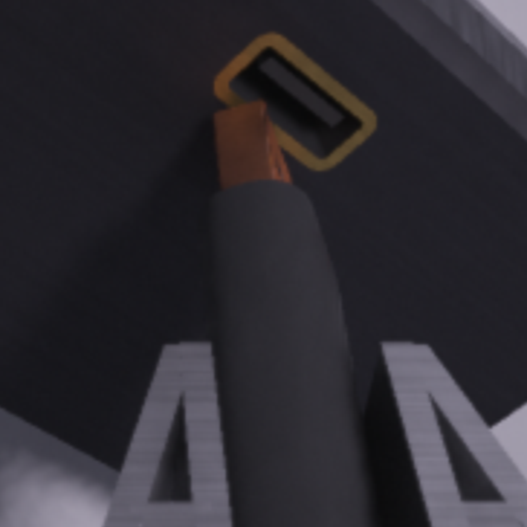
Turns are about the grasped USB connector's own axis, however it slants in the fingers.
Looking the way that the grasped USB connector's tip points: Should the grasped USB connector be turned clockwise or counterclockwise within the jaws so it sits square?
Clockwise
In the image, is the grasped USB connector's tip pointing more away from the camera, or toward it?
Away
